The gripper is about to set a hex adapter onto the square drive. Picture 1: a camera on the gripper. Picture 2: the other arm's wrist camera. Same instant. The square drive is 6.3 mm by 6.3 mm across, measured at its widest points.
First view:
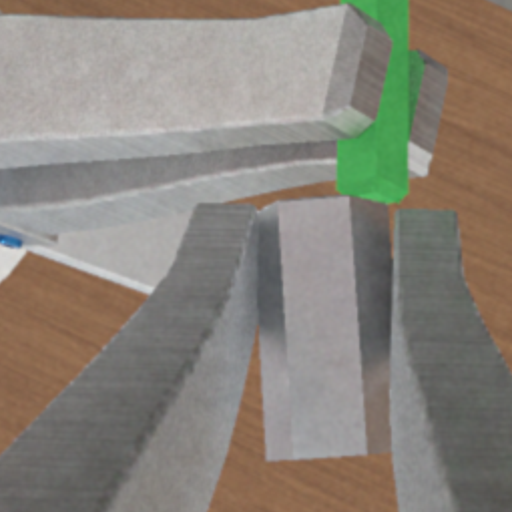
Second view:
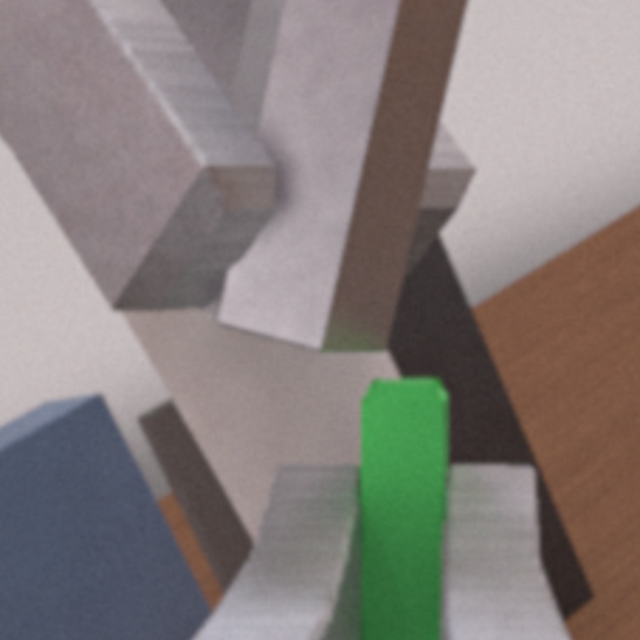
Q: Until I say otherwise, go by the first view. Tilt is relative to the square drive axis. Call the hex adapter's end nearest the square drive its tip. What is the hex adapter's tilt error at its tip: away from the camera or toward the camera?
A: The tip is off by 13.5° toward the camera.

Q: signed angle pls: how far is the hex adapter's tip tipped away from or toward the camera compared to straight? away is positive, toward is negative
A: -13.5°

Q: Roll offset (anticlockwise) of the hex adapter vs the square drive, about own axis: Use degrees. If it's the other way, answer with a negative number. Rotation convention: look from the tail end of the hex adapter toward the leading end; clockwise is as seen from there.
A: -34.9

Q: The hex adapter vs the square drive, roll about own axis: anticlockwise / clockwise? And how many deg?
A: Clockwise, 34.9 degrees

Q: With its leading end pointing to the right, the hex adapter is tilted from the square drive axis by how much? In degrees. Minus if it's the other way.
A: -5.0

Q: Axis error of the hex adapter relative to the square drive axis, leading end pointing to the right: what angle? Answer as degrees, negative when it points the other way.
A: -5.0

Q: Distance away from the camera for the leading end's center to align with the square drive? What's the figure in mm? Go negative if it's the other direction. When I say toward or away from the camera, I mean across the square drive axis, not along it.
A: 7

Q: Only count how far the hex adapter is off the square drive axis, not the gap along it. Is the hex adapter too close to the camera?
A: Yes.
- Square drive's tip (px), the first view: (372, 200)
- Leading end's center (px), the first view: (319, 207)
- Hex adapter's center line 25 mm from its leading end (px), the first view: (334, 432)
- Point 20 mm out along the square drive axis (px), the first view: (370, 363)
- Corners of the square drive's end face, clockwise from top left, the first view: (341, 199), (375, 187), (403, 202), (369, 213)
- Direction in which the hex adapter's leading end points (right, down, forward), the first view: [-0.07, -0.99, 0.14]
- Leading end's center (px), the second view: (286, 328)
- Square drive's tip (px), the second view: (404, 381)
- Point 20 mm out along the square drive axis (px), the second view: (405, 111)
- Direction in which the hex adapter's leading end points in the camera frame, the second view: [-0.24, 0.94, 0.25]
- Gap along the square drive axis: 4 mm
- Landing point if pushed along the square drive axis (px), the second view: (287, 380)
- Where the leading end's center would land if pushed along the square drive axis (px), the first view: (320, 175)
